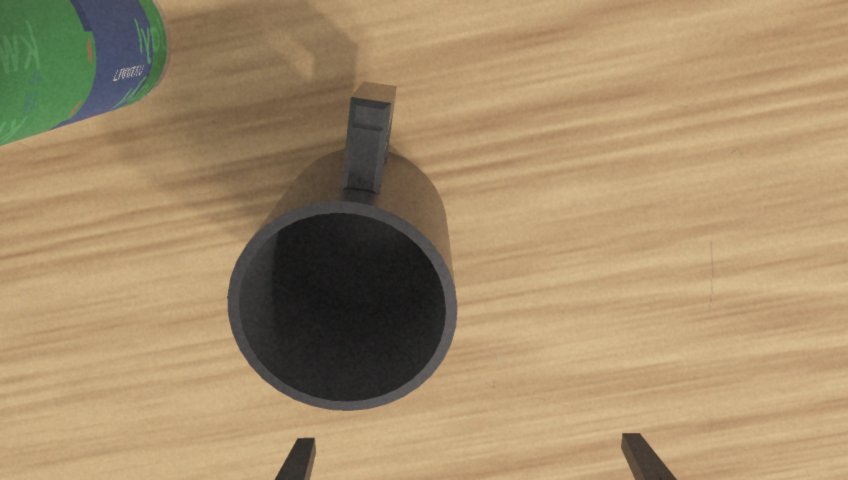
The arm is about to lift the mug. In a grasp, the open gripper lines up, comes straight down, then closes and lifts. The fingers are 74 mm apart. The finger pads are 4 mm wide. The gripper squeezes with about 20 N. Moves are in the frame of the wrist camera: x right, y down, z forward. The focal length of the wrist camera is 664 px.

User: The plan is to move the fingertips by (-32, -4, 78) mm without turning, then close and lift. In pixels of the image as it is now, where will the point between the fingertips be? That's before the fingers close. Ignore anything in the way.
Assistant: (366, 365)

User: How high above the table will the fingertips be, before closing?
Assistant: 53 mm

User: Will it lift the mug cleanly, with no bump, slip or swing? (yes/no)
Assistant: no

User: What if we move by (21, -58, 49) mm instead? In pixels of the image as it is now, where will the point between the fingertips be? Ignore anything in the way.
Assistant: (524, 212)

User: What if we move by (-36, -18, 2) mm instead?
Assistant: (322, 367)
